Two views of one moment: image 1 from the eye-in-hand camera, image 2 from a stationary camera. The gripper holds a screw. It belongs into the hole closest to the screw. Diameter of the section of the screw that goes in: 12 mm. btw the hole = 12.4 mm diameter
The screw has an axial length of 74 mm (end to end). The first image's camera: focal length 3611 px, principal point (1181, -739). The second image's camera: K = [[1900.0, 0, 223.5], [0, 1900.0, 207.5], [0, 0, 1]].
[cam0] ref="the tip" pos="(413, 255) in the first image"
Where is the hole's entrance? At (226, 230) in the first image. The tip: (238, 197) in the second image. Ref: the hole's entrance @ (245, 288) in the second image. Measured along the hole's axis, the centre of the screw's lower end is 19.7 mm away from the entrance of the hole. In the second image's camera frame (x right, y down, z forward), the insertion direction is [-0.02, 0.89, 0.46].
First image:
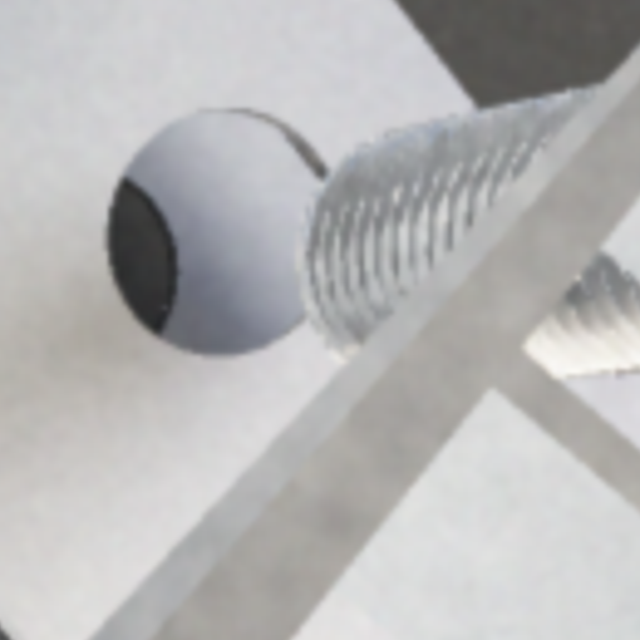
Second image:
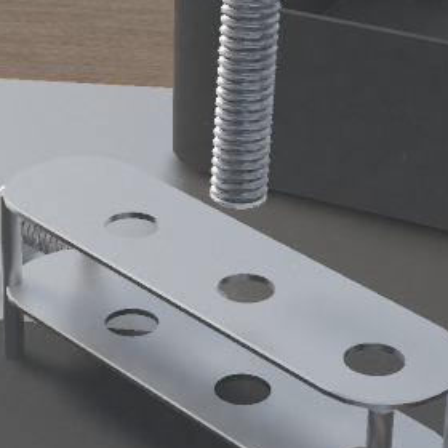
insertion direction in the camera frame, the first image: [-0.55, 0.31, 0.77]

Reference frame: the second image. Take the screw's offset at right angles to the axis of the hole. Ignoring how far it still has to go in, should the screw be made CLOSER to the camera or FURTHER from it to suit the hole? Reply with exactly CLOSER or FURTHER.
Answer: CLOSER

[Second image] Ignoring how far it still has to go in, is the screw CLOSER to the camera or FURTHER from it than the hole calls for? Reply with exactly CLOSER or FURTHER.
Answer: FURTHER
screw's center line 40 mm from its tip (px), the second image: (250, 12)
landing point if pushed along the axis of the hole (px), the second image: (235, 281)

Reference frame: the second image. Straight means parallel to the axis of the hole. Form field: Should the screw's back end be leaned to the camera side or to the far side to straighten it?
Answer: The back end should be leaned 3° to the camera side.

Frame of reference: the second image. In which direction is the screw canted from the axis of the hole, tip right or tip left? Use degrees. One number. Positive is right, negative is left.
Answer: -2

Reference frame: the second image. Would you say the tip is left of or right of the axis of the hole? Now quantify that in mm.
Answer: left, 2 mm

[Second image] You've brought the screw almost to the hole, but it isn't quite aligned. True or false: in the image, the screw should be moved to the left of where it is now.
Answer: False
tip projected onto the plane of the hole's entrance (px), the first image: (263, 292)

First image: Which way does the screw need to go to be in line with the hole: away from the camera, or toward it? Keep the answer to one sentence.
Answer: It needs to go toward the camera.

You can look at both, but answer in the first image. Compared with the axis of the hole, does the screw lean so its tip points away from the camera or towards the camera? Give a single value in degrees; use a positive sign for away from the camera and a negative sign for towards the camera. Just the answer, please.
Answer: 3
